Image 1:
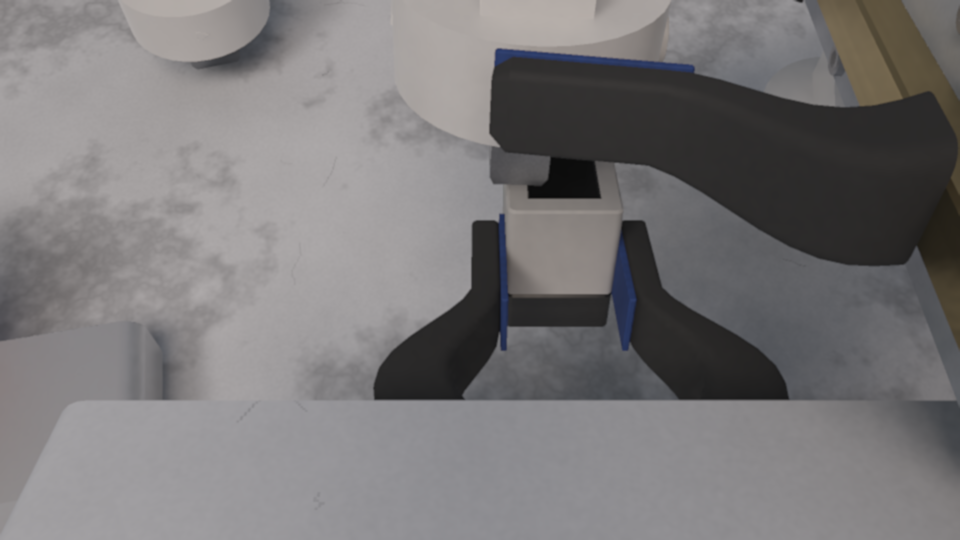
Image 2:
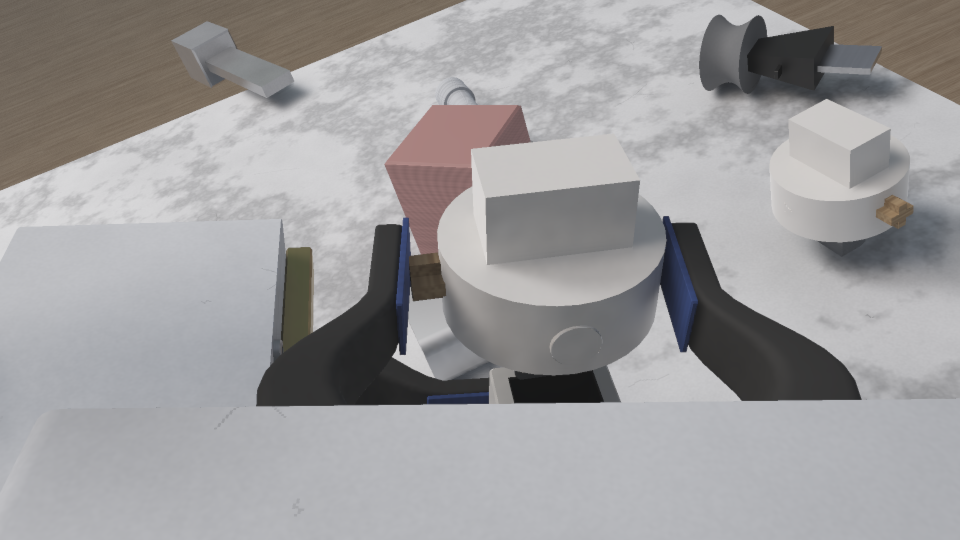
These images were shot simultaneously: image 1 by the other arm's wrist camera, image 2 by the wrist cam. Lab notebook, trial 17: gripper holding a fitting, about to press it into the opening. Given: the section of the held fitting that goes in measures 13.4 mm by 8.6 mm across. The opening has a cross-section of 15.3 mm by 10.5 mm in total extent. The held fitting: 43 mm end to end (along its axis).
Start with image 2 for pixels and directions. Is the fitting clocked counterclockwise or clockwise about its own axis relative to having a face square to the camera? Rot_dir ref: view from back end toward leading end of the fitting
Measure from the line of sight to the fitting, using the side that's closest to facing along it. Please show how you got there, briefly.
Across its leading end, its midline runs from (516, 365) to (576, 357)
Square to the camera, that would run from (515, 360) to (577, 362)
So it's rolled about 14° counterclockwise
Answer: Counterclockwise
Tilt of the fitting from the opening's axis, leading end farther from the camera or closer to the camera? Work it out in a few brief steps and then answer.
Leading end at (546, 361)
30 mm back along its center line: (550, 231)
If it were straight, that would be at (555, 227)
The difference has a component of 4.8 px closer to the camera
At about 3.49 px/mm, that's 4.8 / 3.49 = 1.4 mm
Its back end leans asin(1.4 / 30) = 3° that way, so its leading end points farther from the camera
Answer: Farther
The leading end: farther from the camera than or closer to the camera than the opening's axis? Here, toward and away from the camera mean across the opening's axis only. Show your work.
Image 2: leading end at (546, 361), opening at (556, 394)
Image 1: leading end at (515, 161), opening at (560, 168)
Let g be the gap along the axis, d the offset away from image 2's camera, and s the offset to the right in image 2
s ≈ -2.4 mm
In image 2 it looks 5.9 mm out along the axis: 0.7 g + 0.71 d + 0.01 s = 5.9
In image 1 it looks -7.0 mm across the axis (right is positive): -0.99 d + 0.15 s = -7.0
Solving: g = 1.7 mm, d = 6.7 mm
Answer: Farther
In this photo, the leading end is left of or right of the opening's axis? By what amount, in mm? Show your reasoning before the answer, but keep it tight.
Leading end at (546, 361), opening at (556, 394)
Gap along the axis ≈ 1.5 mm
Pushed straight in, it lands at (545, 367)
Its miss has a component of 13.2 px left
Scale that way ≈ 5.51 px/mm
Offset = 13.2 / 5.51 = 2.4 mm
Answer: 2.4 mm left
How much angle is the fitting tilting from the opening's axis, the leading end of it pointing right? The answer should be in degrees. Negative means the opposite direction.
1
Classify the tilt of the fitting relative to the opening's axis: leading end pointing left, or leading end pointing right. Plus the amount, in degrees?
1° right
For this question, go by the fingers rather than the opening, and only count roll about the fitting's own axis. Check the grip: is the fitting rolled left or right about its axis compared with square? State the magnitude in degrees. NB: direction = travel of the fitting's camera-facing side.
8° right
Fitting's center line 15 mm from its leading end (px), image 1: (522, 77)
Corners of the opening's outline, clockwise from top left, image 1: (525, 140), (589, 140), (599, 197), (529, 197)
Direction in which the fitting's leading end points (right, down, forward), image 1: [-0.04, 0.71, 0.70]
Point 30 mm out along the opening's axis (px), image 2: (568, 260)
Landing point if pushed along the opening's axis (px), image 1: (515, 169)
